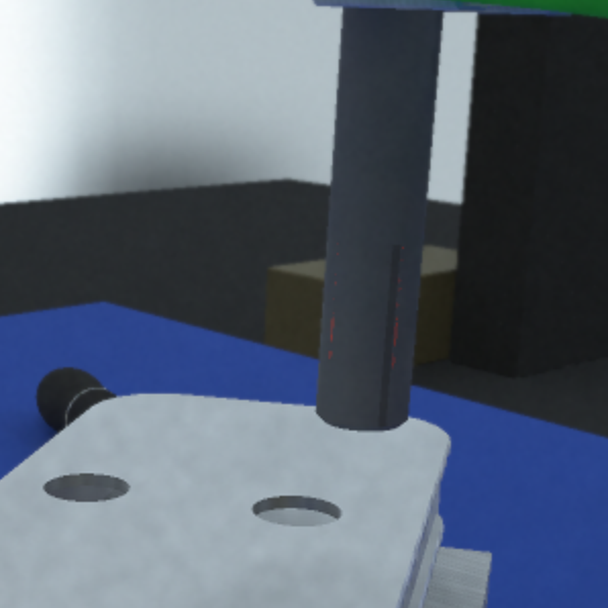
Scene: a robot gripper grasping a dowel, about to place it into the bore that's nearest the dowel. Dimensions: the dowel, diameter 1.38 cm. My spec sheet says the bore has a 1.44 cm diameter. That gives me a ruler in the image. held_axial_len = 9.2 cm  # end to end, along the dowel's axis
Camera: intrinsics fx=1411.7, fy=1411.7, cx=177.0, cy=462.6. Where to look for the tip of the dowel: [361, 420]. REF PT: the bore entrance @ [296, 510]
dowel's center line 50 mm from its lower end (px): [388, 75]
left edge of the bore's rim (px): [252, 507]
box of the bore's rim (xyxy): [252, 495, 342, 526]
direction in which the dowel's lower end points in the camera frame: [-0.03, 0.95, 0.30]
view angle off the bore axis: 70.3°
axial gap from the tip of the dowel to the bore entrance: 0.018 m
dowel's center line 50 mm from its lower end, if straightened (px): [383, 75]
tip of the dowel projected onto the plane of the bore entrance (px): [354, 529]
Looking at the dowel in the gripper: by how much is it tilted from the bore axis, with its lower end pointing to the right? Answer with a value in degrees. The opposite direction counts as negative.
-0.8
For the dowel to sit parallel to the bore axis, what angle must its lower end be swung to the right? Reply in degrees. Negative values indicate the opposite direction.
0.8
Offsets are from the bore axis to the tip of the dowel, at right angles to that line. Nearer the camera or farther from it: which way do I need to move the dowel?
Farther from it.
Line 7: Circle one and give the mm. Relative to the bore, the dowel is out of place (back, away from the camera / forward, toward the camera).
Forward, toward the camera, 7 mm
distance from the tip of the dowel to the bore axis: 0.012 m
